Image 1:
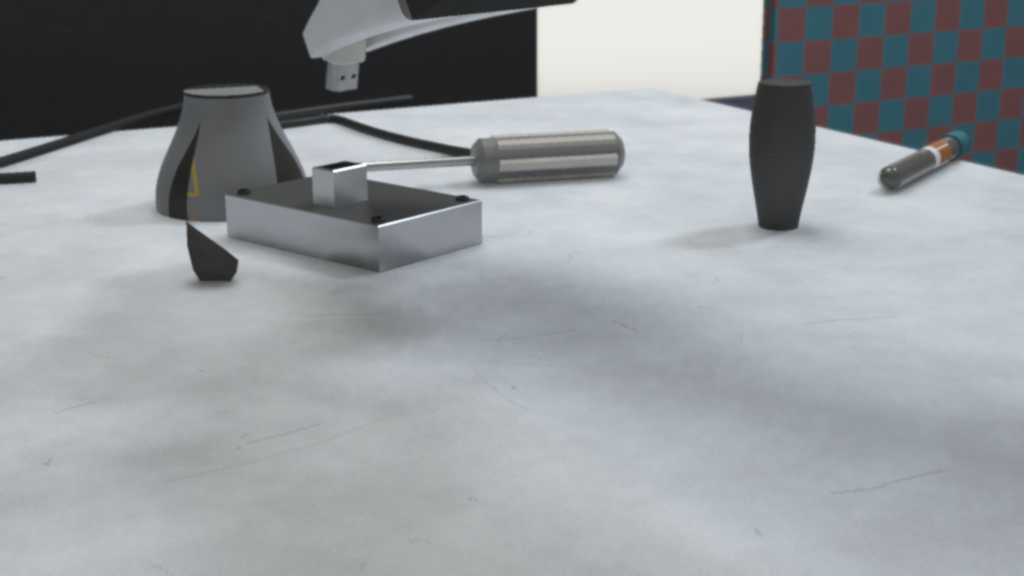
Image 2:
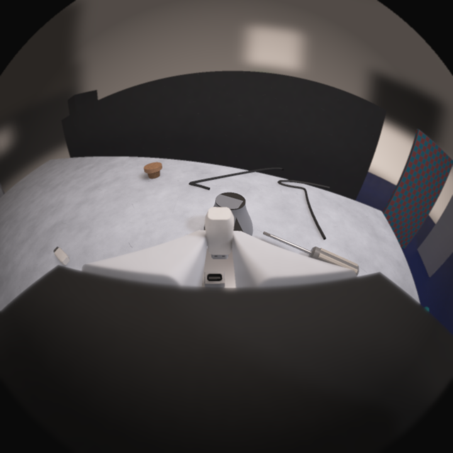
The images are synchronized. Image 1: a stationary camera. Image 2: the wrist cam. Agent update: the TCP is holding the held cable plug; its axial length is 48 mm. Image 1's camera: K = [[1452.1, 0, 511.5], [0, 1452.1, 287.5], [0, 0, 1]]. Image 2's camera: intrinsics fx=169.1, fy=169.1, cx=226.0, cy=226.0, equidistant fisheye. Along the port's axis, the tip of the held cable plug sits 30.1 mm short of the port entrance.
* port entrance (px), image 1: (339, 165)
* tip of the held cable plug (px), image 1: (341, 87)
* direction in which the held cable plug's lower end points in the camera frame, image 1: [-0.13, 0.90, 0.41]
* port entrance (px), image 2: (214, 277)
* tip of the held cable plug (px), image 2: (219, 255)
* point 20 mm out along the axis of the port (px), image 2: (214, 264)
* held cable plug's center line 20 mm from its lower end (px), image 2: (219, 241)
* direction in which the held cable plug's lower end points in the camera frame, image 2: [-0.03, 0.59, 0.80]
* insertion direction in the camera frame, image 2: [-0.04, 0.74, 0.67]
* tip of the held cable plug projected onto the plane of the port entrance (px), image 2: (219, 275)
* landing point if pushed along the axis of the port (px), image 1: (344, 163)

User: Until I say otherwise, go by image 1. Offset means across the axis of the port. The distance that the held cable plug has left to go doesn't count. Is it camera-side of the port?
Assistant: No.

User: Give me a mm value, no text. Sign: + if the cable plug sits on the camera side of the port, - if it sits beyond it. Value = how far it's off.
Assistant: -4.1

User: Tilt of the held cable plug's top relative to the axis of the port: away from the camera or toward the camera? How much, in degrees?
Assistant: 10° toward

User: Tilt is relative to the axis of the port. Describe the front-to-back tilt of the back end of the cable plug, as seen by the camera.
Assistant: Leaning toward the camera

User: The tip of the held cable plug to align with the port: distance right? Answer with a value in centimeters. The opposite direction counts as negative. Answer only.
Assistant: -0.20

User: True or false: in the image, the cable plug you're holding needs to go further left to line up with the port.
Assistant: True

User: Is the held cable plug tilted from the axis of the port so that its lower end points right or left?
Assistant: left
